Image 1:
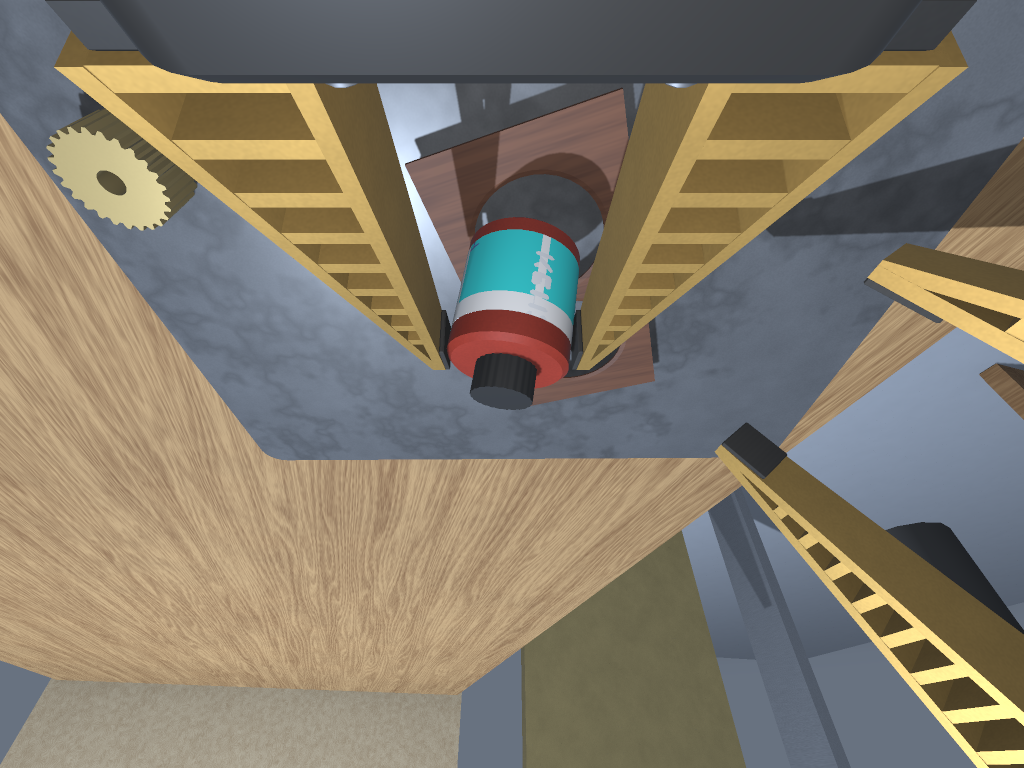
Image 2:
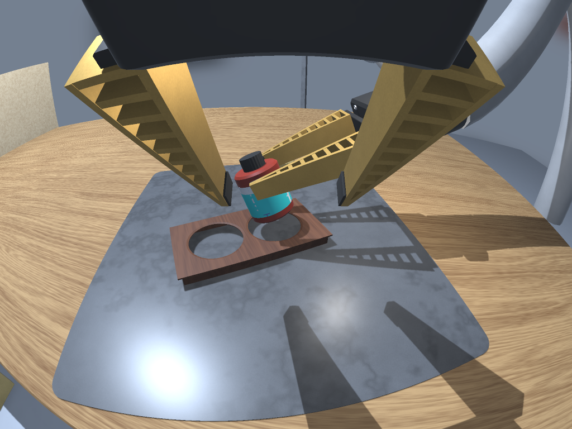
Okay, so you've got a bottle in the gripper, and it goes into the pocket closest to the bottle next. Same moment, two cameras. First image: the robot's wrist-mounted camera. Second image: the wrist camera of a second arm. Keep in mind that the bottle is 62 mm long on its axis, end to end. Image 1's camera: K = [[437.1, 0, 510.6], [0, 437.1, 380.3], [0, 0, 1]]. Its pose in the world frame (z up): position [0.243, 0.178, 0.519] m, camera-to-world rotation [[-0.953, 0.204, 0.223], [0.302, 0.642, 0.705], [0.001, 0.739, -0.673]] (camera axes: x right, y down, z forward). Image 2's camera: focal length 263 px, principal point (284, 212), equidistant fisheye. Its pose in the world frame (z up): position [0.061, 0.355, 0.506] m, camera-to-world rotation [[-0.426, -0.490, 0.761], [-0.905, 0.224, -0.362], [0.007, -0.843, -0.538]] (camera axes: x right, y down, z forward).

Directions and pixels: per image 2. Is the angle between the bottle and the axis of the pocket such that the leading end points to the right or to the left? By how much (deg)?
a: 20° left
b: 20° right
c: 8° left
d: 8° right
b
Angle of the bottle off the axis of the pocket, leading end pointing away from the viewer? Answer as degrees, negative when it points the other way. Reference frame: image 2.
-7
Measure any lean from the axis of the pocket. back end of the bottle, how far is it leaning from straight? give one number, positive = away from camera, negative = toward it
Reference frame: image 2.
+7°
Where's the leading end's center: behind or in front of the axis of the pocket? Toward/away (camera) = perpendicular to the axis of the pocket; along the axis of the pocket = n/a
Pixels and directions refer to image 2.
Behind
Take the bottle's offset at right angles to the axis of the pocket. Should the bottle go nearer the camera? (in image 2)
Yes
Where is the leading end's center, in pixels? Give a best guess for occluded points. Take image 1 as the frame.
(525, 253)
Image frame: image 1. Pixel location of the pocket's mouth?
(539, 240)
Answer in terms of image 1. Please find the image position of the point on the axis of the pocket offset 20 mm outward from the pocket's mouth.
(541, 268)
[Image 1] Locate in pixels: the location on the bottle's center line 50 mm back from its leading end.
(506, 368)
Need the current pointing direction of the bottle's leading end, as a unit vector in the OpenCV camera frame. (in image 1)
[0.14, -0.91, 0.38]
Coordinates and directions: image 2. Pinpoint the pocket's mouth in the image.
(274, 224)
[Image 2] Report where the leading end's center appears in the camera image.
(273, 212)
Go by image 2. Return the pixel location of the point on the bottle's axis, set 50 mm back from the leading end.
(254, 167)
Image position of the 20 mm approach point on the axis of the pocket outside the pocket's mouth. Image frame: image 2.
(273, 206)
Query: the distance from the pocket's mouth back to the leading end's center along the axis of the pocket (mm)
10 mm
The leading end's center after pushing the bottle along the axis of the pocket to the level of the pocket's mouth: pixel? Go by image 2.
(273, 220)
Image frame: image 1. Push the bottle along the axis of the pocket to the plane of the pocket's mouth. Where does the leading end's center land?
(524, 240)
